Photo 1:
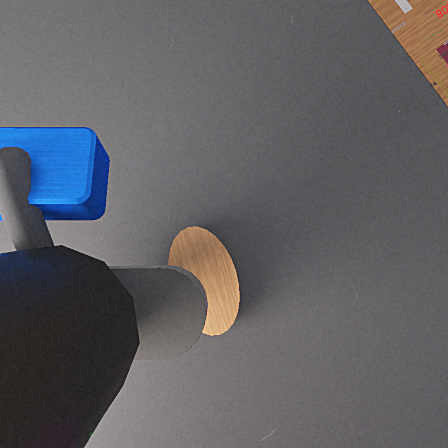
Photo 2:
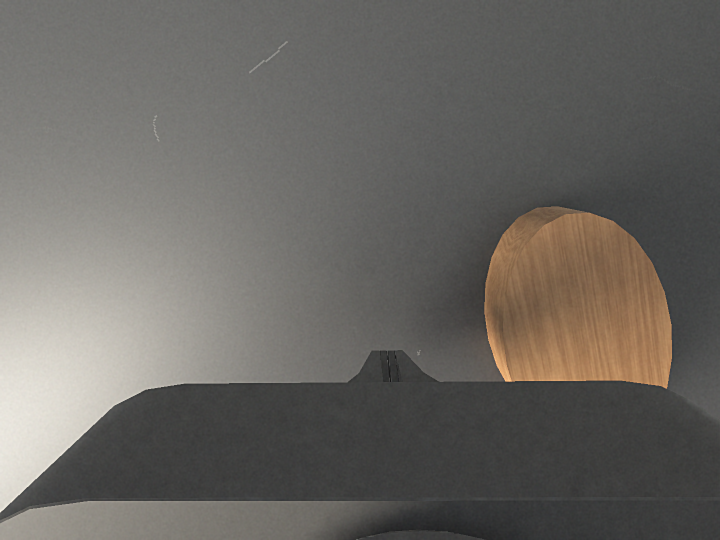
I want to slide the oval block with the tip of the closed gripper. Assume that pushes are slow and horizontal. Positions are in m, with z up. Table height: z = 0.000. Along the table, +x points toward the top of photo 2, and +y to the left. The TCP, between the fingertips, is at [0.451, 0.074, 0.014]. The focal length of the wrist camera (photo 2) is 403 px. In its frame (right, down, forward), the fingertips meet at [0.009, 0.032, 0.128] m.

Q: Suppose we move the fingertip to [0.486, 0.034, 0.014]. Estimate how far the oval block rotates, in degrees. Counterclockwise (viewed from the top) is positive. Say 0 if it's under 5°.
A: -19
